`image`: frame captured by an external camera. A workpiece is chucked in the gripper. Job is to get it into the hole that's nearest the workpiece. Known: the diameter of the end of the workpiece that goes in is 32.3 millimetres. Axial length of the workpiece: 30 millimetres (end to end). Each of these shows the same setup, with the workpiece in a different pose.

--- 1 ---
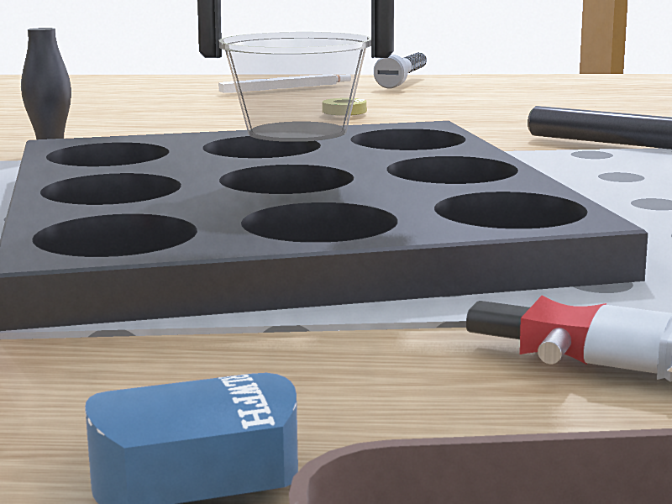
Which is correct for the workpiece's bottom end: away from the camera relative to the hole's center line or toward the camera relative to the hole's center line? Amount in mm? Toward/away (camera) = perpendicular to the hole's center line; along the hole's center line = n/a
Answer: away, 4.0 mm
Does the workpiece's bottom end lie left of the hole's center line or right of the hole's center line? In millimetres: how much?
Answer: right, 3.8 mm
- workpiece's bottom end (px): (297, 132)

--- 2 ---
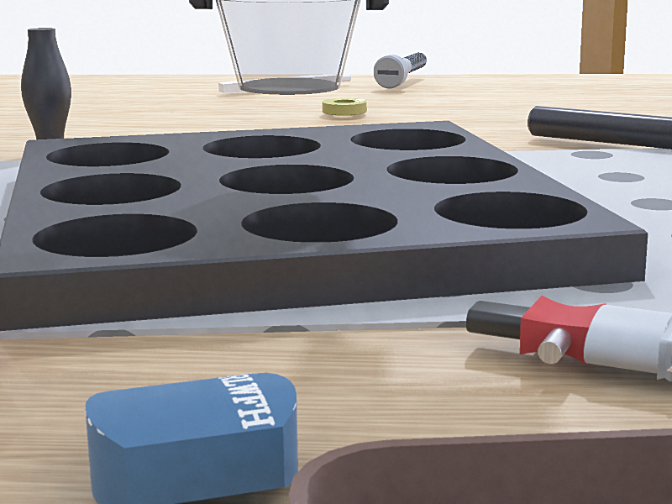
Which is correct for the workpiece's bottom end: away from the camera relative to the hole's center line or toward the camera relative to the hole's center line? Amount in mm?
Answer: toward, 1.2 mm
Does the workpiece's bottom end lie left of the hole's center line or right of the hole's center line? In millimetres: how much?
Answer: right, 1.5 mm
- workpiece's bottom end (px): (289, 87)

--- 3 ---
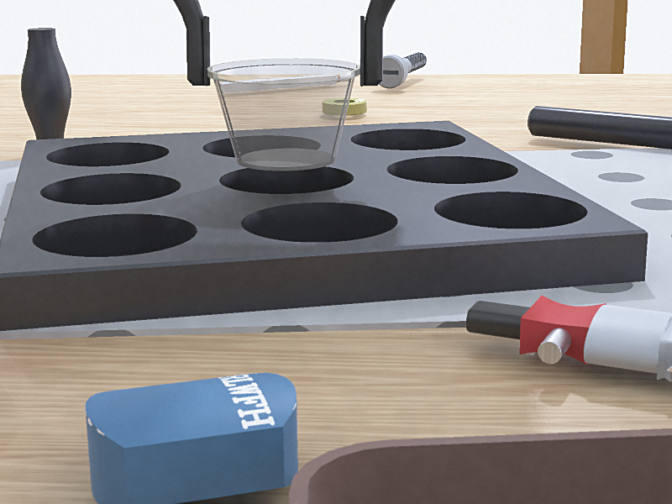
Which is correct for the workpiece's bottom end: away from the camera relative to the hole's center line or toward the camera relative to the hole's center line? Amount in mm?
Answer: 0.0 mm
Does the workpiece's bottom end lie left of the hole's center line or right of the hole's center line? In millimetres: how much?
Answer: 0.0 mm
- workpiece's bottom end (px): (286, 160)

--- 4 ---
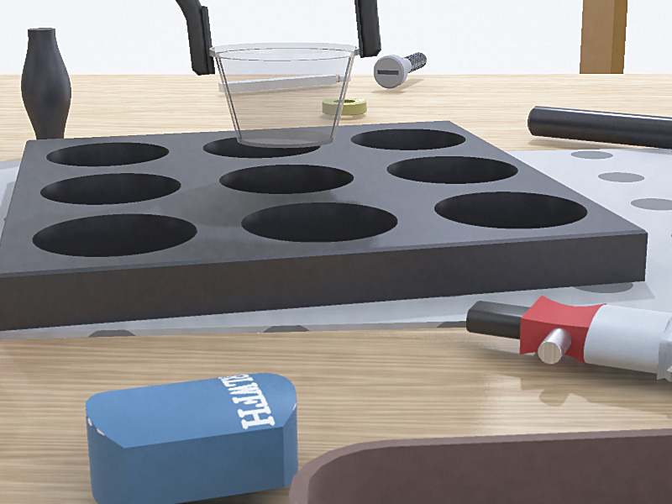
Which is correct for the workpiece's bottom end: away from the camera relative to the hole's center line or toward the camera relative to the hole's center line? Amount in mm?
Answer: away, 7.9 mm
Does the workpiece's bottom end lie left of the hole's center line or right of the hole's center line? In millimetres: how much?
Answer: right, 0.2 mm
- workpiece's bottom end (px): (286, 140)

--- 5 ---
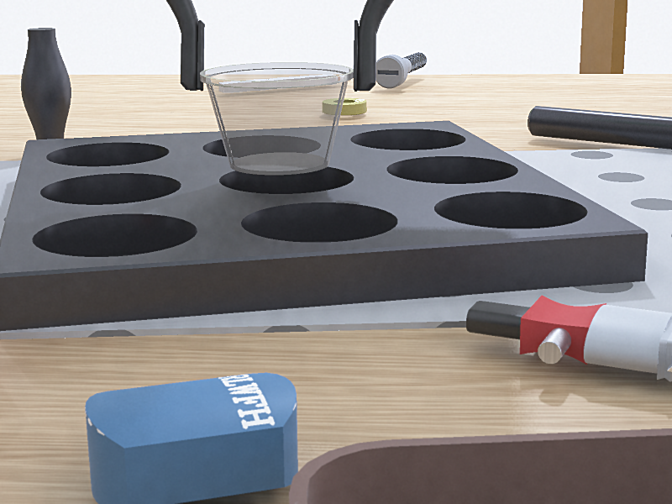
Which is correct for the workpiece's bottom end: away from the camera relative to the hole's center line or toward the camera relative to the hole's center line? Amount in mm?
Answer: toward, 1.1 mm
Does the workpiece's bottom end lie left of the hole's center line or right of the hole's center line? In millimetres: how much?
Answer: left, 2.2 mm
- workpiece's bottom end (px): (279, 164)

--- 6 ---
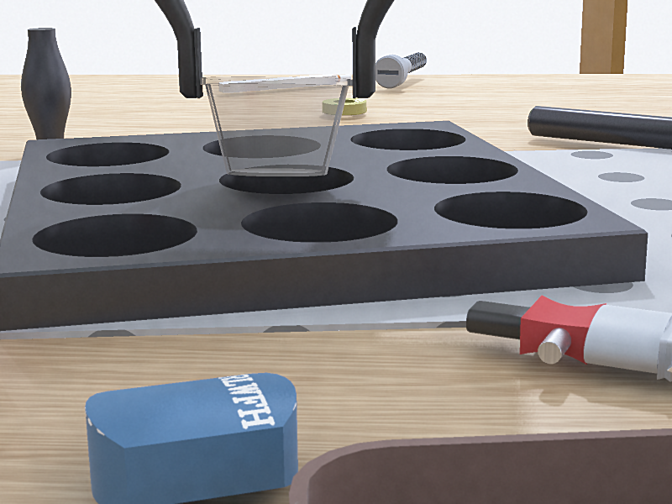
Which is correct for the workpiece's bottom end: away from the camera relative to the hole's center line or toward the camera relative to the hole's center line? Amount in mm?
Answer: toward, 5.4 mm
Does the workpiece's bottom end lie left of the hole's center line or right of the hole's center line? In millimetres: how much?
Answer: left, 3.2 mm
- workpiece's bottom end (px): (276, 173)
